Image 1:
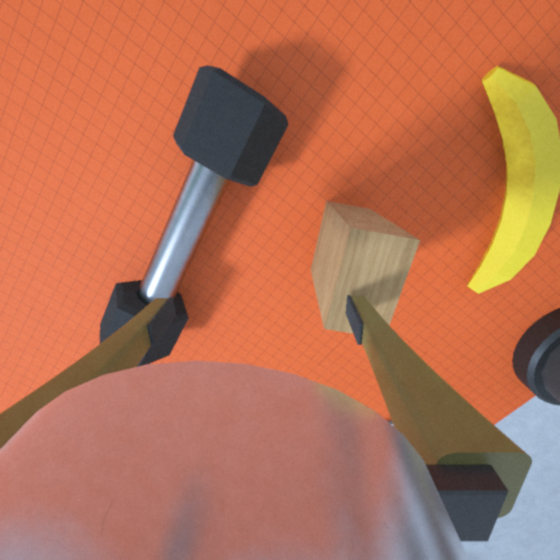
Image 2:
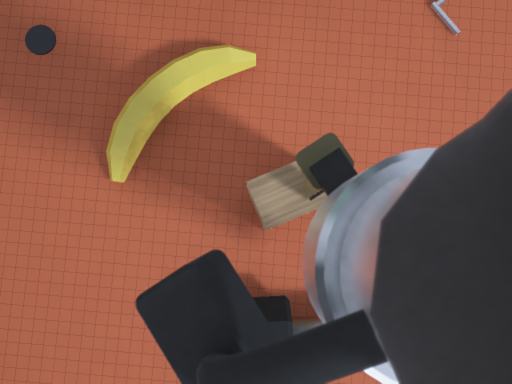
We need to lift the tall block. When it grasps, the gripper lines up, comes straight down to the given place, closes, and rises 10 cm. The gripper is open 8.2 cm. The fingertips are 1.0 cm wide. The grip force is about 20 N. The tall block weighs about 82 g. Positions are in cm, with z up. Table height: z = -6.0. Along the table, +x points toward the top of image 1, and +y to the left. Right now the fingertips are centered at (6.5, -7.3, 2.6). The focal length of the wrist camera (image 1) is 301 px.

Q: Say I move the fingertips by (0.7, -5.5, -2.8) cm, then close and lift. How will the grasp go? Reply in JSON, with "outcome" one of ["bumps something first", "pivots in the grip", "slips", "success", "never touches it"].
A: {"outcome": "success"}

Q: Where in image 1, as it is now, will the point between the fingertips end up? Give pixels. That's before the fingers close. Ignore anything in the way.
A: (362, 270)
